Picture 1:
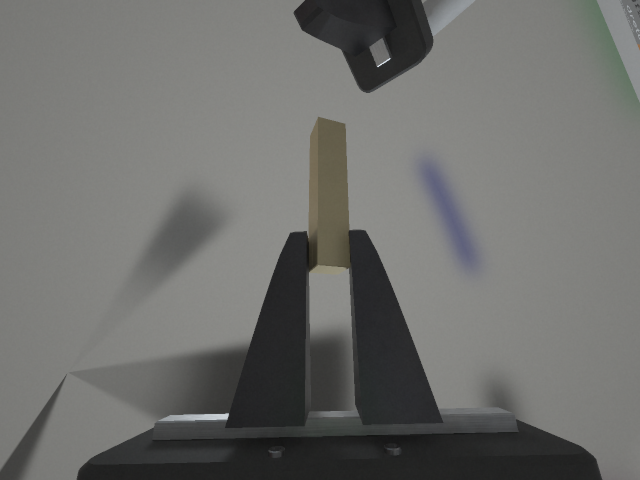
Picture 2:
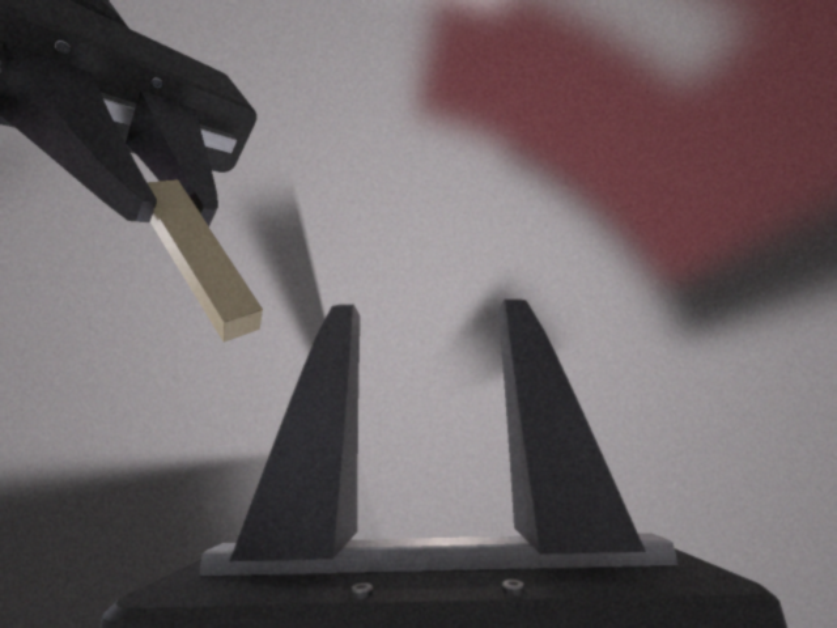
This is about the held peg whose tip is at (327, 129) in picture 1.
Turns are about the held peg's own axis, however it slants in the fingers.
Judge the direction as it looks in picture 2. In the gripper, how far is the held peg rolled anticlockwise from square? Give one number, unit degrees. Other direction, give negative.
20
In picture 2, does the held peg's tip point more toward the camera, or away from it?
Toward
